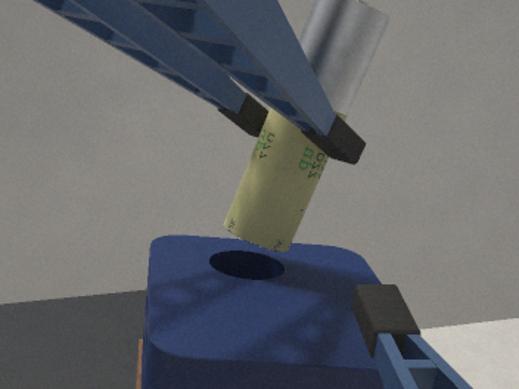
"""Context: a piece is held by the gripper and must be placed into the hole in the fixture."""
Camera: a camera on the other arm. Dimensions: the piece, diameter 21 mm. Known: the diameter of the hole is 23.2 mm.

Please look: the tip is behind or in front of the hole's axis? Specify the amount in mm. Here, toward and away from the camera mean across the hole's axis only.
1.7 mm behind
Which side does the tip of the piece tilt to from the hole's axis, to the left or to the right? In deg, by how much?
15° left
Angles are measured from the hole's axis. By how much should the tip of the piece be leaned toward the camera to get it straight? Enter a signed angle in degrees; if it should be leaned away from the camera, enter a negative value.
-7°
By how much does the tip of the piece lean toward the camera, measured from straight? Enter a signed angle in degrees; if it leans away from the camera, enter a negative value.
7°
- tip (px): (255, 237)
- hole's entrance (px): (246, 264)
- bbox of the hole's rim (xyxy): [209, 250, 284, 279]
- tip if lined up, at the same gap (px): (250, 239)
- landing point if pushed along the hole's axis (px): (252, 263)
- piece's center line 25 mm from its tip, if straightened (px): (266, 156)
